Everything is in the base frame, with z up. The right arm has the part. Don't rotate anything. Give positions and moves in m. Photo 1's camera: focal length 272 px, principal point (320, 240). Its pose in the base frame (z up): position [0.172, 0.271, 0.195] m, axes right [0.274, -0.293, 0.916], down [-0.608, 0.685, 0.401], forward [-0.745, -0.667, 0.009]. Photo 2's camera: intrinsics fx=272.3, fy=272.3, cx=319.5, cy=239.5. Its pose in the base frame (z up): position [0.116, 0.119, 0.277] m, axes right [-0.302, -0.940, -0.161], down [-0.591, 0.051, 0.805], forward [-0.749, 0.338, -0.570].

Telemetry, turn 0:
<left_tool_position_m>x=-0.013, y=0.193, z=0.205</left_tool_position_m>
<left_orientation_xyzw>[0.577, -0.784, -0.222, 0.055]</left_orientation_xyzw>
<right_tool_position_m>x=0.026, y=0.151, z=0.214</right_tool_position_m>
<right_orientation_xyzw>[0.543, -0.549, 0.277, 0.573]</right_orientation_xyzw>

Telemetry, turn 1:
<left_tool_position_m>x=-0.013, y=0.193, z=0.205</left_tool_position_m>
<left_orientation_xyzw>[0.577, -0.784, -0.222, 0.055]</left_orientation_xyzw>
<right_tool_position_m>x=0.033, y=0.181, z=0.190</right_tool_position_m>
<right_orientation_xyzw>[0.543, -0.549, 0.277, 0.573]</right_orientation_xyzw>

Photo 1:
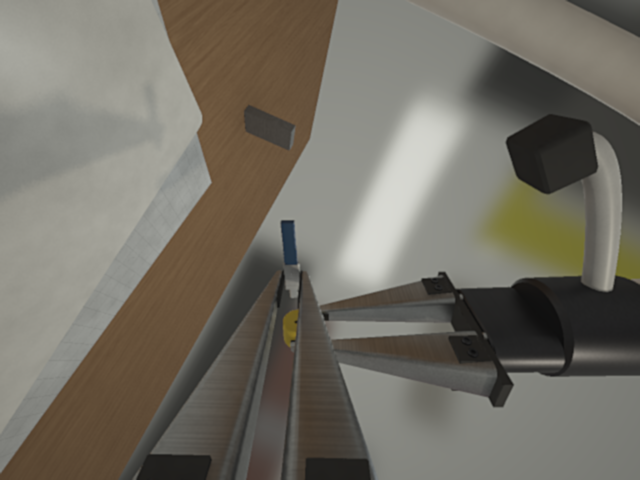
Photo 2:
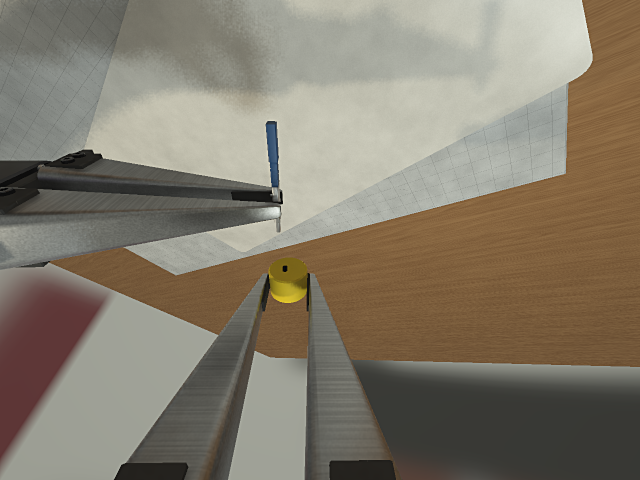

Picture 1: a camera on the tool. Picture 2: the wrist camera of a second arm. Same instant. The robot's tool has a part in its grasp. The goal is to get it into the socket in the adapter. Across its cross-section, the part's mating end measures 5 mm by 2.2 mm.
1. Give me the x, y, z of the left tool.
x=-0.013, y=0.193, z=0.205
